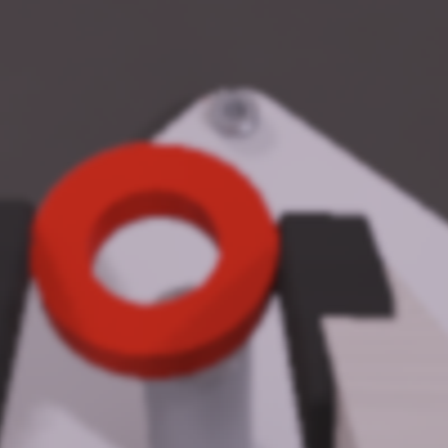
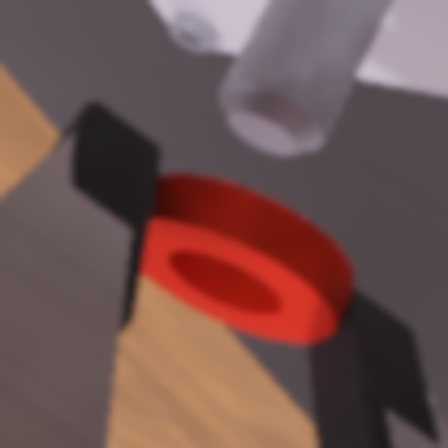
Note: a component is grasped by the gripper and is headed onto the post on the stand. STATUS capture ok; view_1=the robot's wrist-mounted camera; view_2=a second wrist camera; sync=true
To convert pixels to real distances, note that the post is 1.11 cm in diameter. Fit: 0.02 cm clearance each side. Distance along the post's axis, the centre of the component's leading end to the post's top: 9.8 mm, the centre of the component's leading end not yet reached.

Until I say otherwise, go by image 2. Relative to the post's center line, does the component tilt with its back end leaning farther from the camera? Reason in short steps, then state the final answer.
If it were straight, the component would be seen about 71° from end-on
It's seen about 69° from end-on
Its back end leans 71 - 69 = 2° closer to the camera, so its leading end points farther from the camera
Final answer: no
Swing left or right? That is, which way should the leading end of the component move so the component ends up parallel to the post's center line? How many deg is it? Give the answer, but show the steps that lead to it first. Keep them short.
Leading end at (247, 235)
10 mm back along its center line: (203, 329)
If it were straight, that would be at (199, 328)
The difference has a component of 3.7 px right
At about 11.08 px/mm, that's 3.7 / 11.08 = 0.3 mm
Its back end leans asin(0.3 / 10) = 2° that way, so its leading end points left
Final answer: 2 degrees right
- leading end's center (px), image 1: (157, 274)
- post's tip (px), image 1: (194, 322)
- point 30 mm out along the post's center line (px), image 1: (182, 128)
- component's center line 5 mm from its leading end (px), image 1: (153, 245)
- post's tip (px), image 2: (262, 134)
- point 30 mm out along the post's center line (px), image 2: (117, 411)
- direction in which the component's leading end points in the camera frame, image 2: [0.39, -0.81, 0.45]
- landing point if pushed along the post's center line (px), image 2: (291, 148)
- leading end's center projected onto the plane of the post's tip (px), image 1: (162, 330)
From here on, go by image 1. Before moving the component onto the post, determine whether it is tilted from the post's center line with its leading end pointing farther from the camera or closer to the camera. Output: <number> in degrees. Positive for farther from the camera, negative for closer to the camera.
3
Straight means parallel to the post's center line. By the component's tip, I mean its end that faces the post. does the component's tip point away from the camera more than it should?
yes
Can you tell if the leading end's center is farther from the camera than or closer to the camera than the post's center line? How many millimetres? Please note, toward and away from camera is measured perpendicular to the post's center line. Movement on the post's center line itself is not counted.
0.7 mm closer
